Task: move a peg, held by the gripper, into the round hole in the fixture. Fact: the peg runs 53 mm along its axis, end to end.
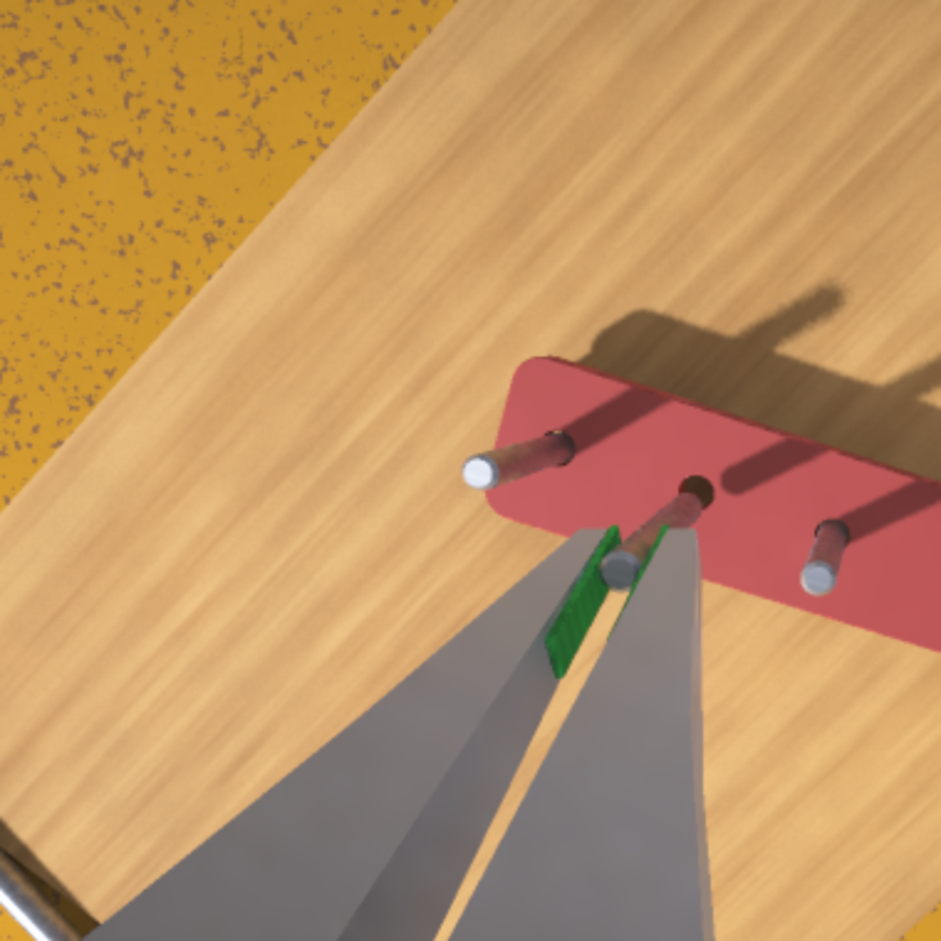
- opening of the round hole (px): (696, 493)
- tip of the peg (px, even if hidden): (687, 507)
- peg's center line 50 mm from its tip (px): (623, 569)
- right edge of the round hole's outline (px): (714, 492)
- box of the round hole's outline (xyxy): [678, 475, 714, 510]
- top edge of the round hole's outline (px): (695, 474)
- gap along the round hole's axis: 7.1 mm
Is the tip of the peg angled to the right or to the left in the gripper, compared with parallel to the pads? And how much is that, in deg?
left, 4.4°
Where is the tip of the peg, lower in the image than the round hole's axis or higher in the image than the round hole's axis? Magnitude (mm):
lower, 1.7 mm
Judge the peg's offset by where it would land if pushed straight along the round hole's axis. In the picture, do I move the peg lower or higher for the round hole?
Move it higher in the picture.
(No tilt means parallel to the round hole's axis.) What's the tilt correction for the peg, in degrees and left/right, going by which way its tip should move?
2.3° right
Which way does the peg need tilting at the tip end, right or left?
Right
